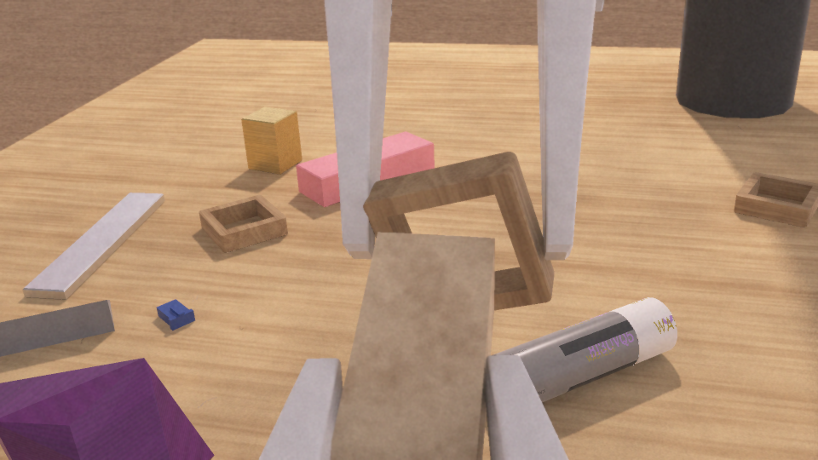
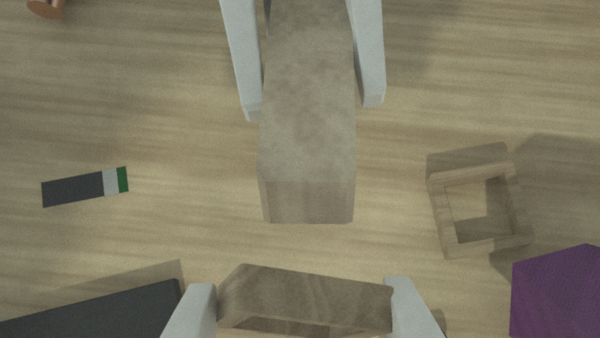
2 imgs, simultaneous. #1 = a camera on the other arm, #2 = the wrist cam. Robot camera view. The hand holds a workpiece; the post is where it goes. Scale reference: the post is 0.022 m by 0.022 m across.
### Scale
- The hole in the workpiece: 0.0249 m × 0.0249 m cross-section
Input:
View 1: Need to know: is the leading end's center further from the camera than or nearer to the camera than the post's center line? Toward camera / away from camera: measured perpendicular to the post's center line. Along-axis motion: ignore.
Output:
Further
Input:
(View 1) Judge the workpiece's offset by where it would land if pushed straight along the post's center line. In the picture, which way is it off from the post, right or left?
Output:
right
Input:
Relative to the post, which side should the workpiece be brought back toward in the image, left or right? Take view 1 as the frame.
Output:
Left
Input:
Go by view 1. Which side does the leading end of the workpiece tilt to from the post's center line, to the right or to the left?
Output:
Left
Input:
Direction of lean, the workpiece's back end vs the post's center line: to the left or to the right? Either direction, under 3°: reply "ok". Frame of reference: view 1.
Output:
Right
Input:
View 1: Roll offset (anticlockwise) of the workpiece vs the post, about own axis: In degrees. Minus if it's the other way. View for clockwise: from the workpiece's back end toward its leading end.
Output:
-19
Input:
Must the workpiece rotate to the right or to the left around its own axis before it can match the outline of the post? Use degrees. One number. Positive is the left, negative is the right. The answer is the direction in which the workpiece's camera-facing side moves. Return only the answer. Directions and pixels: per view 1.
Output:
-19
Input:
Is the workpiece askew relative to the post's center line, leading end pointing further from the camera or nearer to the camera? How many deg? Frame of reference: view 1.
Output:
Nearer, 13°
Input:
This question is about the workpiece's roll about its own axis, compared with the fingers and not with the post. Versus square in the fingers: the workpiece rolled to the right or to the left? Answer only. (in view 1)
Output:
Left
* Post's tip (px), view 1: [439, 266]
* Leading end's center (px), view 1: [457, 253]
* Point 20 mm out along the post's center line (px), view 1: [449, 196]
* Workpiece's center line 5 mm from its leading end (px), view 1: [461, 241]
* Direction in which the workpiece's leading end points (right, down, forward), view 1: [-0.21, 0.53, -0.82]
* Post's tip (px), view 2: [306, 203]
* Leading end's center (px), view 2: [298, 287]
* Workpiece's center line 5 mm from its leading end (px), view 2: [296, 309]
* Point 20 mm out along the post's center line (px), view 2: [304, 284]
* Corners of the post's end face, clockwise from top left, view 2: [264, 181], [347, 182], [344, 224], [270, 223]
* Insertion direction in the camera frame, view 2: [0.03, -0.81, 0.58]
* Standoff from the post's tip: 15 mm
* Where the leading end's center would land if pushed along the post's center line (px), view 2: [300, 231]
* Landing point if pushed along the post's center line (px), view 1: [451, 306]
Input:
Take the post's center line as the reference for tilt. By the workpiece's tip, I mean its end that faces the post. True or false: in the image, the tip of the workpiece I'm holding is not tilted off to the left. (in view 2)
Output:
True
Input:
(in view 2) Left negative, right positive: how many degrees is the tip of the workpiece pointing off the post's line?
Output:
3°
